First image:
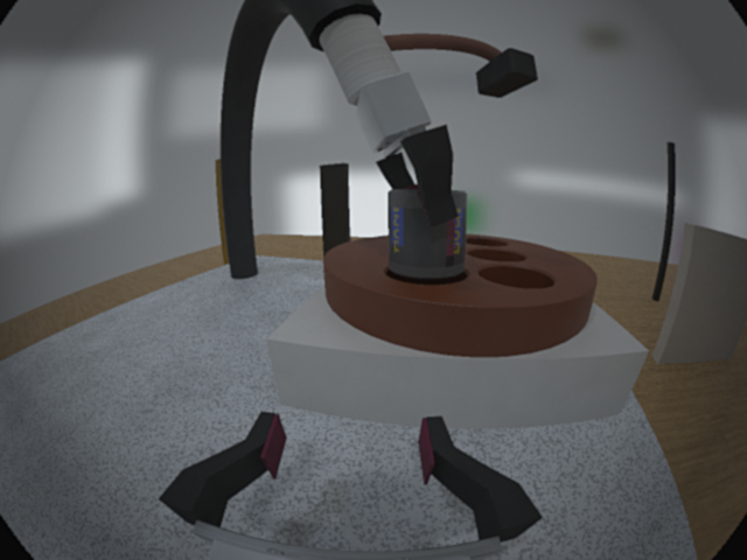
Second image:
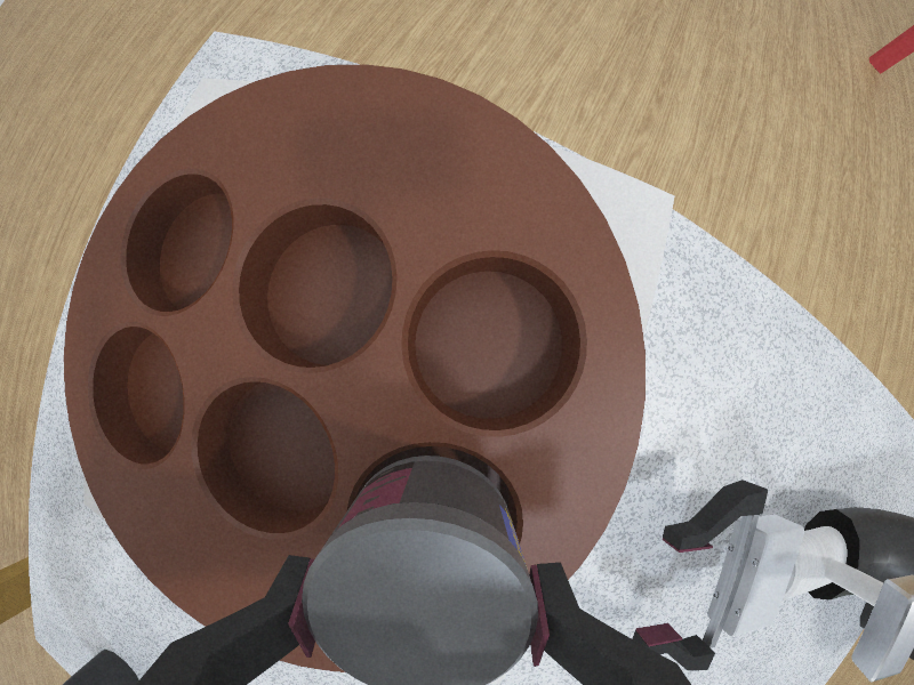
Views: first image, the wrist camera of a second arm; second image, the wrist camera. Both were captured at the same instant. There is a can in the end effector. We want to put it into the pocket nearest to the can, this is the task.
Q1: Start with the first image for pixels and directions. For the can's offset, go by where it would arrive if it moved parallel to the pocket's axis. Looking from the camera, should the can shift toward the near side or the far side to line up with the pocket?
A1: Near side
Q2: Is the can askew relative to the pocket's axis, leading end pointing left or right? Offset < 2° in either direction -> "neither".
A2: neither
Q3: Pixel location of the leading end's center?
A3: (426, 268)
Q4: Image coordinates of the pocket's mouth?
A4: (426, 270)
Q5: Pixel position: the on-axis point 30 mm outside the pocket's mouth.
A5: (427, 232)
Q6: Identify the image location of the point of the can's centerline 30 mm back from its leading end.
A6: (427, 230)
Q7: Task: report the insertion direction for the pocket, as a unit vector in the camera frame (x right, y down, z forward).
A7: [0.02, 0.96, 0.28]
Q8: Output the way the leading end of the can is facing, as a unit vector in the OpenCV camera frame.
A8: [0.02, 0.96, 0.28]
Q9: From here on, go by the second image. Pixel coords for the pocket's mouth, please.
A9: (433, 527)
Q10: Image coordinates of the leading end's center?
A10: (430, 529)
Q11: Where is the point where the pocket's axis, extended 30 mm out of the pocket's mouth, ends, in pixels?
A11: (428, 565)
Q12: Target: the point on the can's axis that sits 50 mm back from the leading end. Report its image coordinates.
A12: (420, 604)
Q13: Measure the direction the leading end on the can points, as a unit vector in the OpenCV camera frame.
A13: [0.00, 0.02, 1.00]
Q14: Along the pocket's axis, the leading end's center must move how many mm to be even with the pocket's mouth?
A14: 1 mm
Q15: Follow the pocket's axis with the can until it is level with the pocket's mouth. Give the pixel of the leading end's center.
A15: (431, 527)
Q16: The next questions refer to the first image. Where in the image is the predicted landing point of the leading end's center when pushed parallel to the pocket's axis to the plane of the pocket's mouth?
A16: (426, 270)
